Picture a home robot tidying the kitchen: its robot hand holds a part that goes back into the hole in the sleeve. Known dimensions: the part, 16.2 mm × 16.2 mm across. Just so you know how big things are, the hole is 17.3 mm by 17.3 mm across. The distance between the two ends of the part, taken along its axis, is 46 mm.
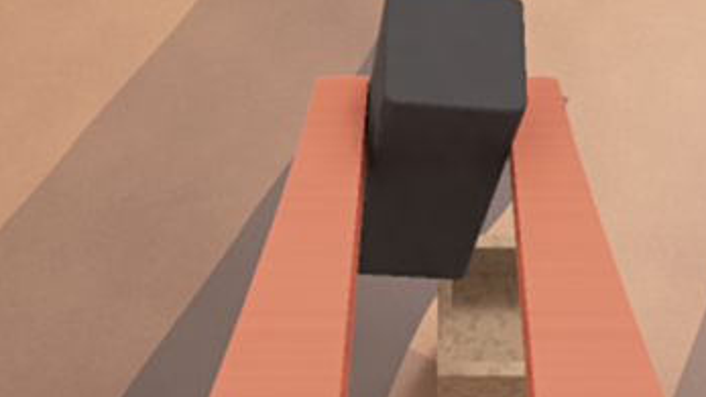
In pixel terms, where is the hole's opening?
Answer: x=512, y=302

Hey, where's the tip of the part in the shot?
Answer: x=408, y=225

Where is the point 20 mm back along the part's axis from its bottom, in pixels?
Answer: x=426, y=157

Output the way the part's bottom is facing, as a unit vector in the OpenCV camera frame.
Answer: [-0.13, 0.55, 0.83]

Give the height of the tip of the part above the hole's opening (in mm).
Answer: 6.3

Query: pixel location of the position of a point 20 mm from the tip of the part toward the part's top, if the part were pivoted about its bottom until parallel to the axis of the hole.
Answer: x=405, y=152

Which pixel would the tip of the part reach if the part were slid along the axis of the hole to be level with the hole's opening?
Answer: x=409, y=245

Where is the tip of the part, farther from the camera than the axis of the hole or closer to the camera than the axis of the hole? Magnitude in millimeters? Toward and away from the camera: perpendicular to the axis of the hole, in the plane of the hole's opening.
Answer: 8.5 mm farther

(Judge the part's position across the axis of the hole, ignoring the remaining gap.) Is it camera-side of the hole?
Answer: No.

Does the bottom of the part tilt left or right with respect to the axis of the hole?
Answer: left

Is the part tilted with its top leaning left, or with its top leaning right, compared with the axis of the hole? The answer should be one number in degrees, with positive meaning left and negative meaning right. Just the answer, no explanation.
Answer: -8

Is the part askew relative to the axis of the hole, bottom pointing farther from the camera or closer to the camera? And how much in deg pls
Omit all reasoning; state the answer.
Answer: 1 degree farther

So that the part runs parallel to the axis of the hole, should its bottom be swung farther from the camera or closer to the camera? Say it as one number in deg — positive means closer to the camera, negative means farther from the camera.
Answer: 1
